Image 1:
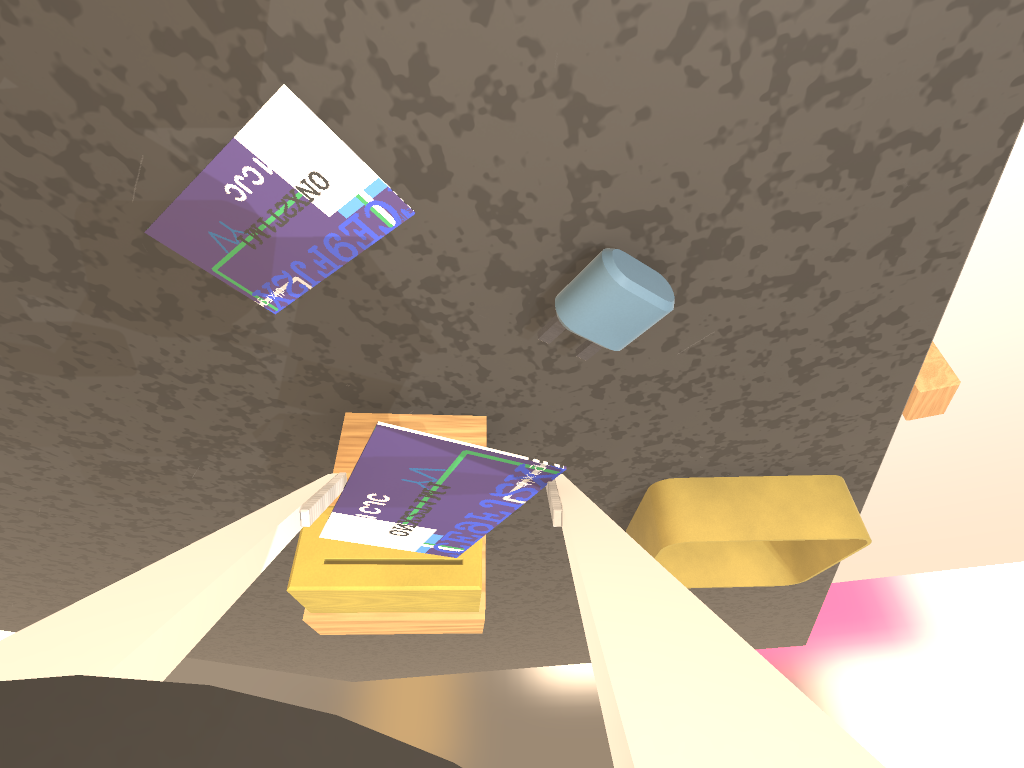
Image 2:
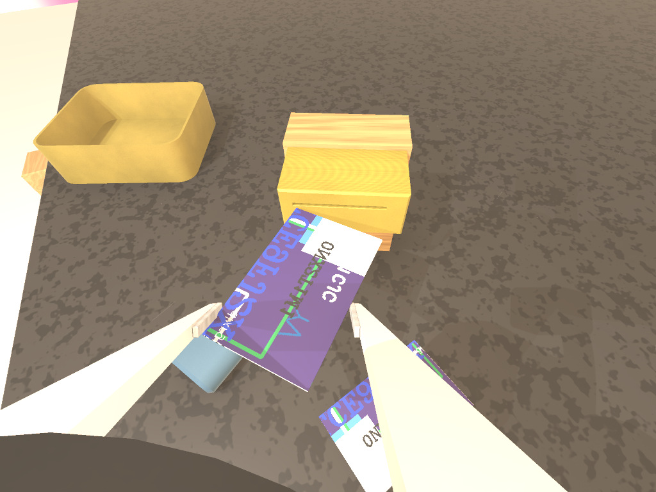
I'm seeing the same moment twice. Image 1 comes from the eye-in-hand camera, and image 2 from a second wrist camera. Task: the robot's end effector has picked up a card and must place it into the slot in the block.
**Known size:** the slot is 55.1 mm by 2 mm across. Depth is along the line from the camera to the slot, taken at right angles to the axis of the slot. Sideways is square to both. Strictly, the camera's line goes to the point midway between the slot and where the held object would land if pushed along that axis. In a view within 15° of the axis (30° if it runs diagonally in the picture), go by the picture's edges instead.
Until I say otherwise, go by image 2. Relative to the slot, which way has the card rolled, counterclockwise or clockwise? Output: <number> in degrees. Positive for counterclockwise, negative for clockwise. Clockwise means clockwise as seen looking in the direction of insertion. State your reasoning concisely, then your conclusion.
Across its tip, its midline runs from [298, 208] to [380, 239]
Matched to the slot, that would run from [298, 209] to [380, 238]
So it's rolled about 1° clockwise
Final answer: -1
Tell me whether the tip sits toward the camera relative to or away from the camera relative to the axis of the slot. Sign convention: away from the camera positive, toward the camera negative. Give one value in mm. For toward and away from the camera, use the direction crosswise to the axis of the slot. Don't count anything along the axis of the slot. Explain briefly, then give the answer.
Image 2: tip at [337, 223], slot at [339, 206]
Image 1: tip at [391, 547], slot at [394, 561]
Let g be the gap along the axis, d the offset away from image 2's camera, and s the offset to the right in image 2
s ≈ 0.2 mm
In image 2 it looks 9.7 mm out along the axis: 0.72 g + 0.69 d = 9.7
In image 1 it looks 5.3 mm out along the axis: 0.31 g + 0.84 d + 0.45 s = 5.3
Solving: g = 11.6 mm, d = 1.9 mm
Final answer: 1.9
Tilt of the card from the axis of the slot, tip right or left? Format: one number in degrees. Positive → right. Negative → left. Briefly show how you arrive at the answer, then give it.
Tip at [337, 223]
50 mm back along its center line: [294, 294]
If it were straight, that would be at [331, 302]
The difference has a component of 38.0 px left
At about 2.07 px/mm, that's 38.0 / 2.07 = 18.4 mm
Its back end leans asin(18.4 / 50) = 22° that way, so its tip points right
Final answer: 22
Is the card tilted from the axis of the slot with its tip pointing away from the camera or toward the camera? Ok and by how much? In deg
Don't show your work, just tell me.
2° toward
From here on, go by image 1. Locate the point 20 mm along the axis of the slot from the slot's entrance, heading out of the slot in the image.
[388, 545]
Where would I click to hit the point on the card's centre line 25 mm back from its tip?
[410, 525]
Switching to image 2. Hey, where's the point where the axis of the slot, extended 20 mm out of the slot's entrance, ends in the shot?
[336, 232]
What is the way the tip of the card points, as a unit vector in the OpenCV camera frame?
[0.44, -0.73, 0.52]
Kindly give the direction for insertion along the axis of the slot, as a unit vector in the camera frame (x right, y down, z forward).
[0.08, -0.80, 0.60]
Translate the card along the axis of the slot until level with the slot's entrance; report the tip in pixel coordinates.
[339, 208]
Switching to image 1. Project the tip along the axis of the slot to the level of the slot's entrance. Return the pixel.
[394, 556]
